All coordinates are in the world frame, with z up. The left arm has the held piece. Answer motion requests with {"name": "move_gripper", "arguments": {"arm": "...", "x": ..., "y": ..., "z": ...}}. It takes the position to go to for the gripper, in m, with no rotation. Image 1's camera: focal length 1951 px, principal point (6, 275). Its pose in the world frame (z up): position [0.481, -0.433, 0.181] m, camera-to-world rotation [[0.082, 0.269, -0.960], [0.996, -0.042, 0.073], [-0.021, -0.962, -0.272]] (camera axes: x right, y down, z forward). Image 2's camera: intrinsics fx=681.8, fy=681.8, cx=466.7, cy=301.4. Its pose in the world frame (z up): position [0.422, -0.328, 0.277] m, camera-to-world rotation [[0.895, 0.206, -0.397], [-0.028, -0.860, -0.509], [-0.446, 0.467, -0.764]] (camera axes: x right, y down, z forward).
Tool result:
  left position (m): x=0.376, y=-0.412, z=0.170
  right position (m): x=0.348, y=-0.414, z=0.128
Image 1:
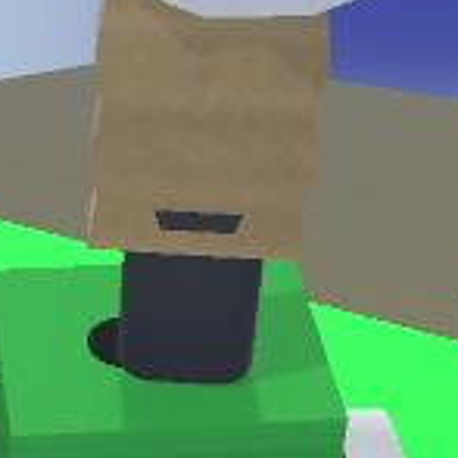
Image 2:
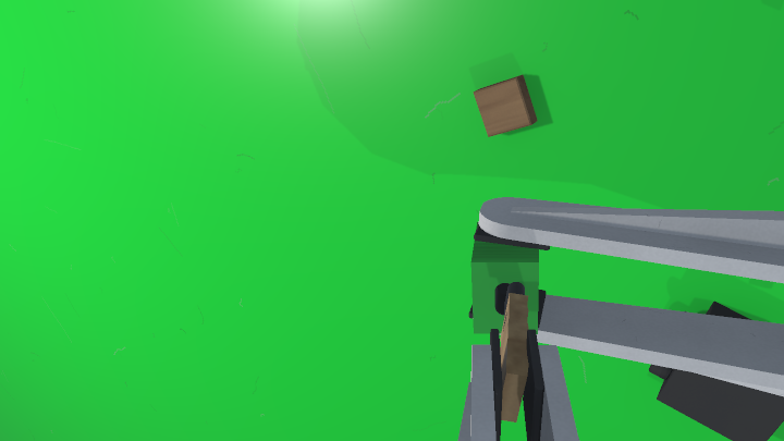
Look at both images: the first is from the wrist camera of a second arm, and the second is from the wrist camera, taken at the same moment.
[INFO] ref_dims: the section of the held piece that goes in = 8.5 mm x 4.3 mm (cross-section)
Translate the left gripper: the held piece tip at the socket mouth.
{"name": "move_gripper", "arguments": {"arm": "left", "x": 0.374, "y": -0.413, "z": 0.171}}
